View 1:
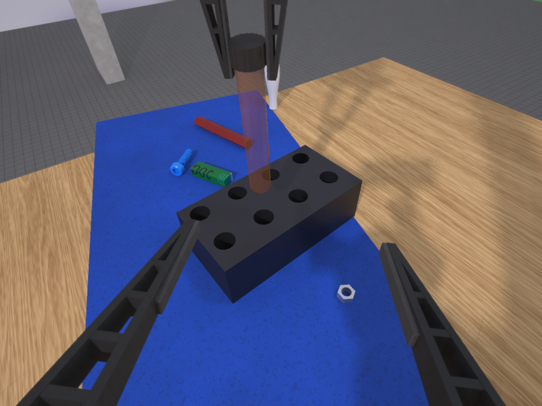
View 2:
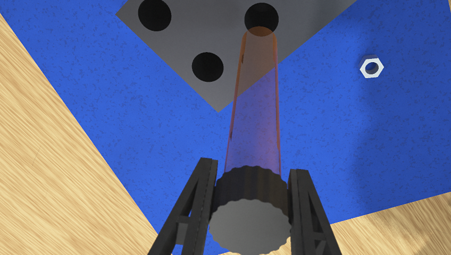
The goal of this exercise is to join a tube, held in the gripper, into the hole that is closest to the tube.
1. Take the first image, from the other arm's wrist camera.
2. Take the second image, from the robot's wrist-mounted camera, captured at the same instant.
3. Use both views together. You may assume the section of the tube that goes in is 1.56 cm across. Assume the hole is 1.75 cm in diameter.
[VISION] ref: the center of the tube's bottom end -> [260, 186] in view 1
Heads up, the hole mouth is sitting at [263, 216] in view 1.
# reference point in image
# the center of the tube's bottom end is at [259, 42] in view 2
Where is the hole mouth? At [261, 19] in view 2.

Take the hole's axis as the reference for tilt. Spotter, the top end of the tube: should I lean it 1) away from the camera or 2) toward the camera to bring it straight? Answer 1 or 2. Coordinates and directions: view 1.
1

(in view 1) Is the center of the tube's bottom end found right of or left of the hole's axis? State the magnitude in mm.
left, 0.5 mm

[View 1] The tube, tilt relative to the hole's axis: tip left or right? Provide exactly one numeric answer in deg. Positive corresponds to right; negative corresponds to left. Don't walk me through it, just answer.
1
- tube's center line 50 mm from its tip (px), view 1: [255, 133]
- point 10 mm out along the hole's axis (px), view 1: [263, 208]
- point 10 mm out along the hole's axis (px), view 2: [261, 25]
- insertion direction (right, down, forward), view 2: [0.08, -0.50, 0.86]
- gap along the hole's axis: 34.4 mm
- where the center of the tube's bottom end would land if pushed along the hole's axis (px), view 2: [260, 19]
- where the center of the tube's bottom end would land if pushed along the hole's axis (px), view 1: [263, 216]
